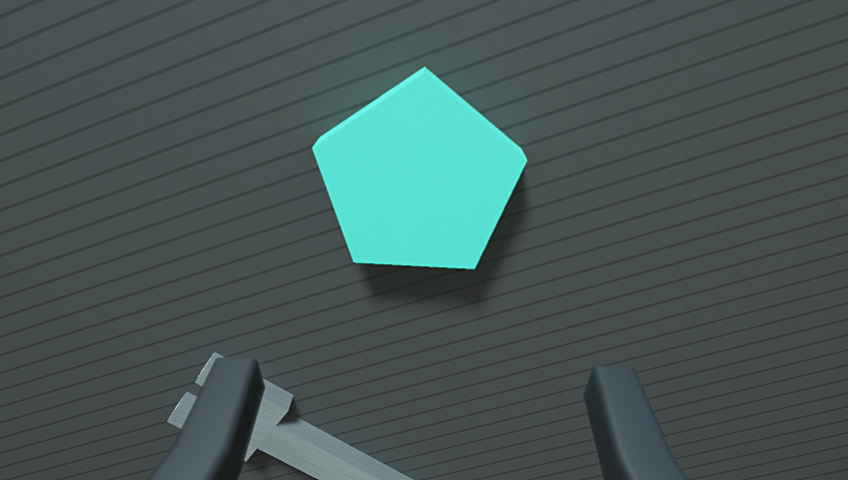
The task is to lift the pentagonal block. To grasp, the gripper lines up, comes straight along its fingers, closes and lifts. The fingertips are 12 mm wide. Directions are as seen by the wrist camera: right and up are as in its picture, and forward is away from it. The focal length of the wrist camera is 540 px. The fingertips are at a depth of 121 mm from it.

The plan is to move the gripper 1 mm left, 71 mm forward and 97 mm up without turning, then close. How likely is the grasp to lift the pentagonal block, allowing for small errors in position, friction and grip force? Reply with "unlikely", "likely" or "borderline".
unlikely

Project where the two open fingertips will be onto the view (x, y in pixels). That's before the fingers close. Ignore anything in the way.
(318, 53) and (522, 57)

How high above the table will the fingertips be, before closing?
10 mm
